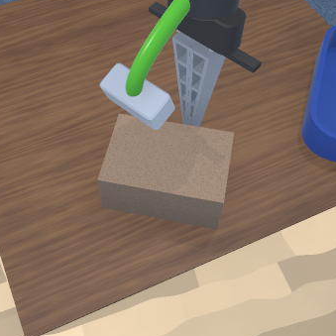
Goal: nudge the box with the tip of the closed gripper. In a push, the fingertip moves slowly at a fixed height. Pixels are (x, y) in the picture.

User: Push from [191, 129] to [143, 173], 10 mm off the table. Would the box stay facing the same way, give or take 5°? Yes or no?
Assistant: No
